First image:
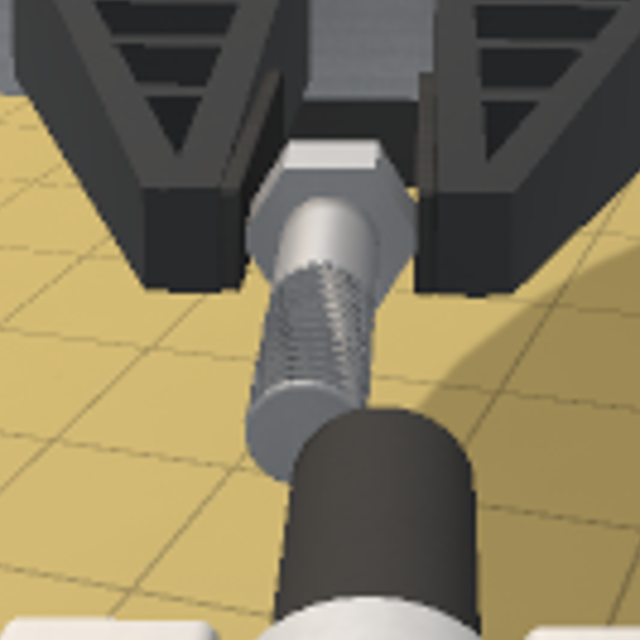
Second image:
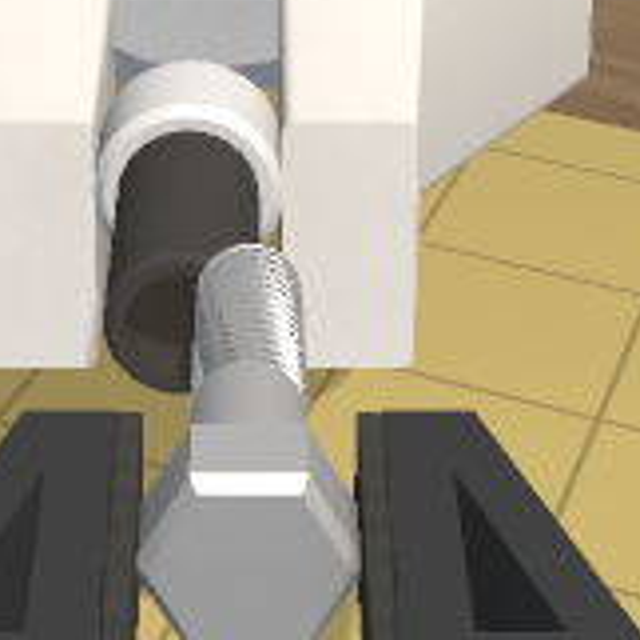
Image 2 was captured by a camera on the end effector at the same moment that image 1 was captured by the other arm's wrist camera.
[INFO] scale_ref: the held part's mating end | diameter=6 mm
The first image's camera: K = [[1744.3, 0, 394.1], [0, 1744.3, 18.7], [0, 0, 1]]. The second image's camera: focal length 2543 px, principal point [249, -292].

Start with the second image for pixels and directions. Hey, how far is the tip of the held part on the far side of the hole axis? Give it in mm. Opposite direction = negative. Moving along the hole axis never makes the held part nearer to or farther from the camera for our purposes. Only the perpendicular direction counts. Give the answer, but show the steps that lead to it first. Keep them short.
The second image: tip at [249, 290], hole at [181, 326]
The first image: tip at [304, 437], hole at [383, 482]
Let g be the gap along the axis, d the offset away from the second image's camera, and s the offset to the right in the second image
s ≈ 3.7 mm
In the second image it looks -2.1 mm out along the axis: 0.48 g + 0.88 d - 0.02 s = -2.1
In the first image it looks 1.9 mm out along the axis: 0.54 g - 0.84 d - 0.06 s = 1.9
Solving: g = 0.2 mm, d = -2.4 mm
Answer: -2.4
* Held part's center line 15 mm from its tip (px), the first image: [323, 292]
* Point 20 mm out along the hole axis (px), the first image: [392, 291]
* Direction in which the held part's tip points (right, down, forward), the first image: [-0.02, 0.31, -0.95]
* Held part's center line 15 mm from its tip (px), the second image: [249, 436]
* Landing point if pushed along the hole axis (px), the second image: [249, 288]
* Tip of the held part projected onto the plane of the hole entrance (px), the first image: [304, 438]
